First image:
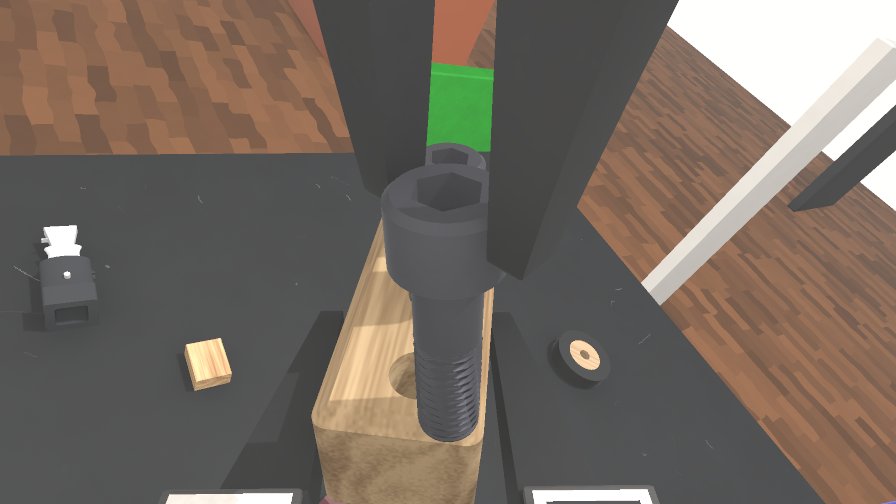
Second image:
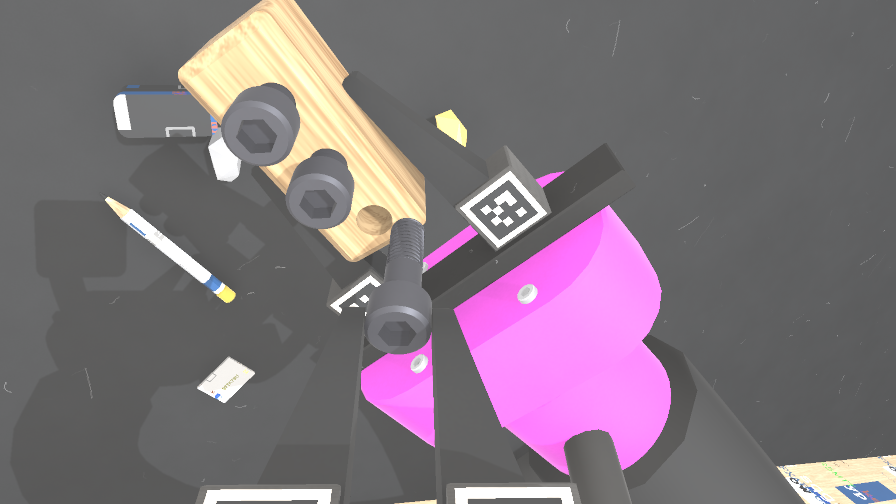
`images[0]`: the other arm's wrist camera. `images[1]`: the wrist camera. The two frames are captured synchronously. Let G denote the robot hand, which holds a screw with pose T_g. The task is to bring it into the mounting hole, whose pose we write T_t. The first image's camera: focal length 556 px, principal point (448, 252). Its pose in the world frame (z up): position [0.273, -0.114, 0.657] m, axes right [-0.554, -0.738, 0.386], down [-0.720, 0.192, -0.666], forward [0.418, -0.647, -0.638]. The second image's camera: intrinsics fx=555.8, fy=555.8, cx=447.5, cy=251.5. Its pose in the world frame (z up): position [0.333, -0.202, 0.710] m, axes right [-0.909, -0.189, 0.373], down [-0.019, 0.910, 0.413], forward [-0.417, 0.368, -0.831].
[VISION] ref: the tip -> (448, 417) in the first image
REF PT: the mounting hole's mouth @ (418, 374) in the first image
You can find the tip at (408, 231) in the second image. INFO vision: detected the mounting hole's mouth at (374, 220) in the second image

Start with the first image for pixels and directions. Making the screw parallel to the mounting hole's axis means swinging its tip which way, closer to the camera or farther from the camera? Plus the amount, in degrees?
2° farther
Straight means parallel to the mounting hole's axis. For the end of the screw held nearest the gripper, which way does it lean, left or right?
left
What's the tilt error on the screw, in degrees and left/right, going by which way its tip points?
2° right
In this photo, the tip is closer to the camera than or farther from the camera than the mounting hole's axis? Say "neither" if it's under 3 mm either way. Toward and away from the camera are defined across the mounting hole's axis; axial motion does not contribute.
closer
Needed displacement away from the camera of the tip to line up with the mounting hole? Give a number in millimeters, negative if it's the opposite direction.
7.0
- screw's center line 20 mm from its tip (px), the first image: (447, 301)
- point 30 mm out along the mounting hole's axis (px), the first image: (420, 191)
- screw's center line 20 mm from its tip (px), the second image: (402, 286)
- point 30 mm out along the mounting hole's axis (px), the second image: (365, 308)
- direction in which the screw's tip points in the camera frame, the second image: [0.00, -0.59, 0.81]
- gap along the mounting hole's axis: 0.3 mm
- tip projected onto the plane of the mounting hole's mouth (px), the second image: (408, 230)
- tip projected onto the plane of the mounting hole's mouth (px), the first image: (448, 418)
